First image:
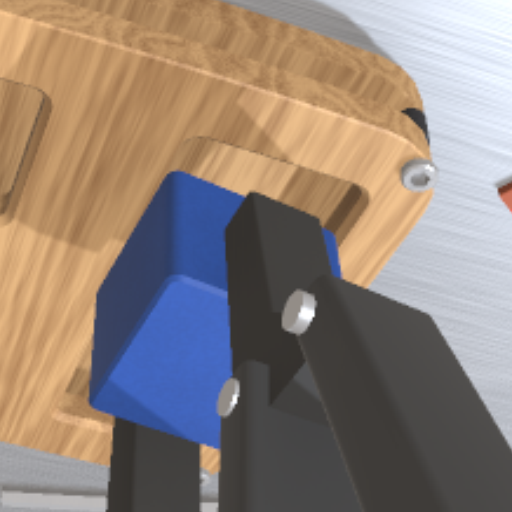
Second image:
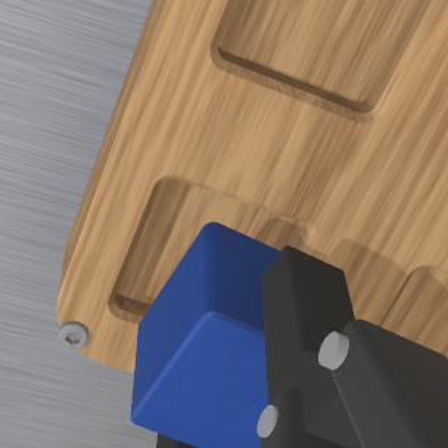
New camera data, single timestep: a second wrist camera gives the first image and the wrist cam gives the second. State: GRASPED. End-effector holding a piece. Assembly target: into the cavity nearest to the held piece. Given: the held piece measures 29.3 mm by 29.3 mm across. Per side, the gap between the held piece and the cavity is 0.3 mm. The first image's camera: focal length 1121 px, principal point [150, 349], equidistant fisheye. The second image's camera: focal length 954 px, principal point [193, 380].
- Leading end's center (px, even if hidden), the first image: [213, 265]
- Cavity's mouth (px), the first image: [245, 227]
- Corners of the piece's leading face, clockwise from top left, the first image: [173, 169], [334, 234], [248, 349], [97, 295]
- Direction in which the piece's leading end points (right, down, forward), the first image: [0.02, -0.70, 0.71]
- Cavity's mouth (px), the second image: [210, 271]
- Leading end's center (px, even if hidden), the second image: [239, 305]
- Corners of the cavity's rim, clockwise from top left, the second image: [165, 178], [314, 230], [250, 352], [111, 310]
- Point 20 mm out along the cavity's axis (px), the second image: [216, 328]
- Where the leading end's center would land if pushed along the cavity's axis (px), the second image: [235, 277]
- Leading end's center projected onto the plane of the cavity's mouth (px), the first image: [215, 220]
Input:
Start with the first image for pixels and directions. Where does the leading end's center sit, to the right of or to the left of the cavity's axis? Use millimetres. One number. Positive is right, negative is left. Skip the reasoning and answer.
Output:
-5.0
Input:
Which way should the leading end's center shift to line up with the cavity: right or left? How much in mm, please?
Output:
5.0 mm right
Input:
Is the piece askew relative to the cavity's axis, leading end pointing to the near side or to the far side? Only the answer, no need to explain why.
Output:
Far side
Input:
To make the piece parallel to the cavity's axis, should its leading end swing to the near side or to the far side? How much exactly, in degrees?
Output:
8 degrees to the near side
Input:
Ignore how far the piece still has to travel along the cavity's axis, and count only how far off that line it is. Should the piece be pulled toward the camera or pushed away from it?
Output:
pushed
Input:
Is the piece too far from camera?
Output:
No
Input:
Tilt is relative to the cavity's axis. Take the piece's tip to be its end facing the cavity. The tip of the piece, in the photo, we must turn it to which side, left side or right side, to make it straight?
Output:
right
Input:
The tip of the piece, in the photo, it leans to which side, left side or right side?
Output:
left
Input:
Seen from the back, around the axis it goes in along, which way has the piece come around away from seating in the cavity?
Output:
Clockwise
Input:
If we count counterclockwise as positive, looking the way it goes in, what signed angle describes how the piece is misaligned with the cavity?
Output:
-6°
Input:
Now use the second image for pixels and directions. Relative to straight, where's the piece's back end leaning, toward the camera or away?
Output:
It's leaning away from the camera.
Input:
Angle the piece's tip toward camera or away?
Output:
away
